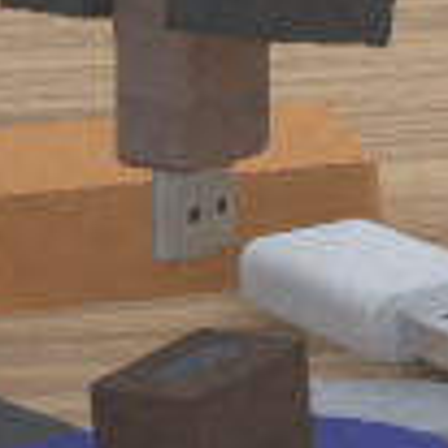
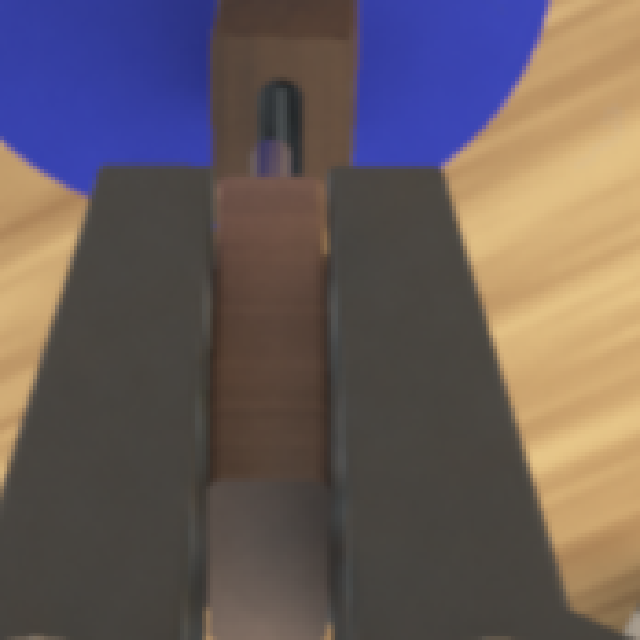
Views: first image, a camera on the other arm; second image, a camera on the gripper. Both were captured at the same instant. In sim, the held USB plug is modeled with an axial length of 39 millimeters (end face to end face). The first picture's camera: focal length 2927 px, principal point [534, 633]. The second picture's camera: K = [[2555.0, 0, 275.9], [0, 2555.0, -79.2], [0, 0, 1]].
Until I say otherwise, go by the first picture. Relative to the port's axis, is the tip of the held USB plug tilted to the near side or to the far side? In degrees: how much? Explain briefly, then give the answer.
Tip at [193, 252]
10 mm back along its center line: [193, 116]
If it were straight, that would be at [180, 117]
The difference has a component of 0.5 px to the far side
At about 3.04 px/mm, that's 0.5 / 3.04 = 0.2 mm
Its back end leans asin(0.2 / 10) = 1° that way, so its tip points to the near side
Answer: 1 deg to the near side
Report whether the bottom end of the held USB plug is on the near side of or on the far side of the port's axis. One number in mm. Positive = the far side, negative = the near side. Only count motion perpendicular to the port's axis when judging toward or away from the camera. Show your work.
The first picture: tip at [193, 252], port at [199, 362]
The second picture: tip at [271, 193], port at [280, 135]
Let g be the gap along the axis, d the offset away from the first picture's camera, and s the offset to the right in the first picture
s ≈ 0.2 mm
In the first picture it looks 8.0 mm out along the axis: 0.96 g + 0.29 d = 8.0
In the second picture it looks 3.9 mm out along the axis: 0.53 g - 0.65 d - 0.54 s = 3.9
Solving: g = 8.2 mm, d = 0.5 mm
Answer: 0.5
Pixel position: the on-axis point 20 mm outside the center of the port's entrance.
[175, 94]
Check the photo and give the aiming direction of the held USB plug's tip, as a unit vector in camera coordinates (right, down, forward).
[-0.04, 0.93, 0.36]
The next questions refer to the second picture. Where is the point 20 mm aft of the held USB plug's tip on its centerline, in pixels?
[269, 363]
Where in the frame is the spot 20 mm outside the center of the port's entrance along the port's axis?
[260, 306]
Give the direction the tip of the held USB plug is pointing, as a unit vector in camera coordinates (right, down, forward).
[0.00, -0.40, 0.92]
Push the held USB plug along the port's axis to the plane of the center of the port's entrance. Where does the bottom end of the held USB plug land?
[278, 127]
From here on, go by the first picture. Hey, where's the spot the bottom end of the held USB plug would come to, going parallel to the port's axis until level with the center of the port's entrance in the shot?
[202, 359]
